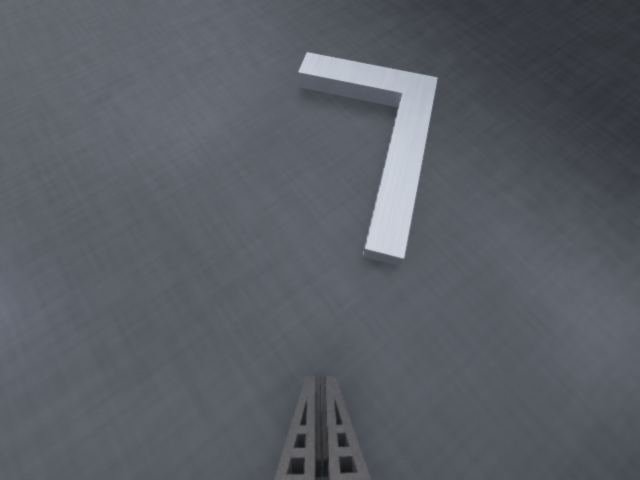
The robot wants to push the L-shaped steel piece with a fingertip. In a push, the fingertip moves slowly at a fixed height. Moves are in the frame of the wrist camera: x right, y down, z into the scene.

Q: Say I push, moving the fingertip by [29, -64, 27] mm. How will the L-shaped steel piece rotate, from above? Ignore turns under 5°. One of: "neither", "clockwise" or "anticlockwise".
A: neither
